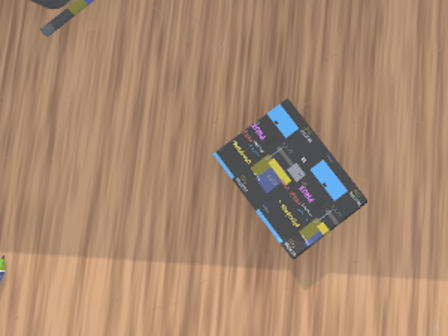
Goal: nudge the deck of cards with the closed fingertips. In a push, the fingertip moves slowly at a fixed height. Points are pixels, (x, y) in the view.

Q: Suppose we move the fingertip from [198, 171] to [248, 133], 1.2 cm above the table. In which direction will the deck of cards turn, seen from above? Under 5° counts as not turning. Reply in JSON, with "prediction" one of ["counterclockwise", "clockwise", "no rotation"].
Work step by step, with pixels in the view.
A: In the view, it goes mostly right.
The center of mass is at [291, 178].
The push's line passes above the center of mass.
Pushing right, above the center of mass, turns it clockwise.
Answer: {"prediction": "clockwise"}
